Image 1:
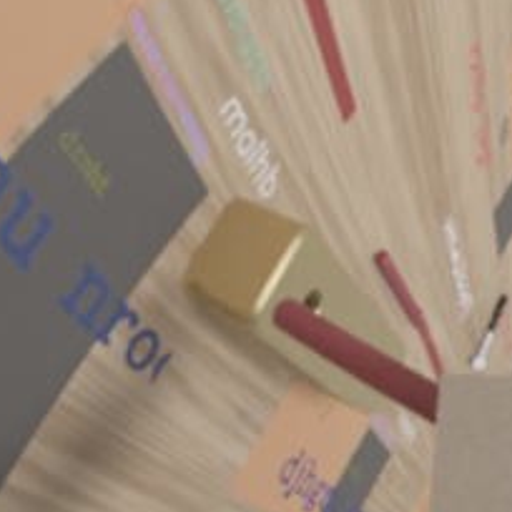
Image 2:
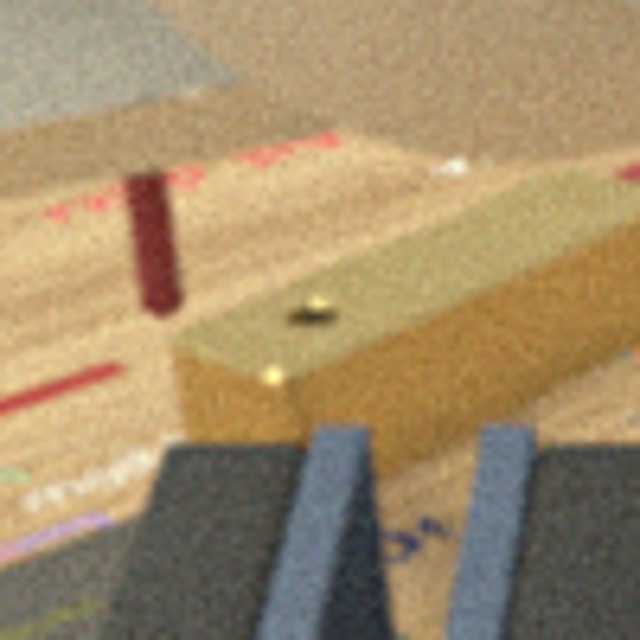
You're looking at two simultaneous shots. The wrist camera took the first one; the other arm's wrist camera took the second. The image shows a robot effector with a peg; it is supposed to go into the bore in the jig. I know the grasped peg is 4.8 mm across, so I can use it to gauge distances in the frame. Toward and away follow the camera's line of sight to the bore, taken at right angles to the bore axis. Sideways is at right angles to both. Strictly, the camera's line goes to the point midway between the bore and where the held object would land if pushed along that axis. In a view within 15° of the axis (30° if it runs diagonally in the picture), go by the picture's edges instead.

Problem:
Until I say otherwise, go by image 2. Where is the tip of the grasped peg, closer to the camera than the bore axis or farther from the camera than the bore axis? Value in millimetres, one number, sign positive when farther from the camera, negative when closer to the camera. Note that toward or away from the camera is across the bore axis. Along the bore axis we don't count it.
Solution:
-22.5
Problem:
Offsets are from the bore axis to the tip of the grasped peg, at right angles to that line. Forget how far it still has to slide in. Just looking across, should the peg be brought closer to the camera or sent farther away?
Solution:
farther away
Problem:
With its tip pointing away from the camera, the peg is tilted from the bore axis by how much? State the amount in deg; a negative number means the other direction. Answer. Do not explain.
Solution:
7
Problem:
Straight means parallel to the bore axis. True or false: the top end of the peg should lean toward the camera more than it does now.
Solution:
False
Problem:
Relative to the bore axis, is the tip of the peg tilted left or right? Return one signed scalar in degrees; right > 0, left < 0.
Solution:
-1
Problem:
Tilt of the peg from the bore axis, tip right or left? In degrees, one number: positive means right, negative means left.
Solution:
-1
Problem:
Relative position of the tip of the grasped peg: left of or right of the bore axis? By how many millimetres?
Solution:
left, 16.1 mm
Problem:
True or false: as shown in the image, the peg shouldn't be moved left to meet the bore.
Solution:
True
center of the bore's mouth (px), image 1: (311, 305)
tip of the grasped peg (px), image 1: (281, 310)
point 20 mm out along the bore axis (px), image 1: (402, 348)
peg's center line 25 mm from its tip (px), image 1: (422, 396)
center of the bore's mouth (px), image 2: (311, 315)
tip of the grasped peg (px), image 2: (163, 311)
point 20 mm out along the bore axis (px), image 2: (291, 154)
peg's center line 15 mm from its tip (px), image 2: (145, 185)
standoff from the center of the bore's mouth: 11.6 mm
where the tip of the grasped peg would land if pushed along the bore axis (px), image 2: (178, 409)
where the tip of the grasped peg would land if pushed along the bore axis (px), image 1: (223, 280)
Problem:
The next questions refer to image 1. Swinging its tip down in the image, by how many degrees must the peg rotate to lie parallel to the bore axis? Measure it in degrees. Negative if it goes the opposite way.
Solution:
5
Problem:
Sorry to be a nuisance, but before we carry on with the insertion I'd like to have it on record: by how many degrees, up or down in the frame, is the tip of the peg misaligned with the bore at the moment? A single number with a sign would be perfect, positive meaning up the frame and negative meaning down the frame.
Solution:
+5°
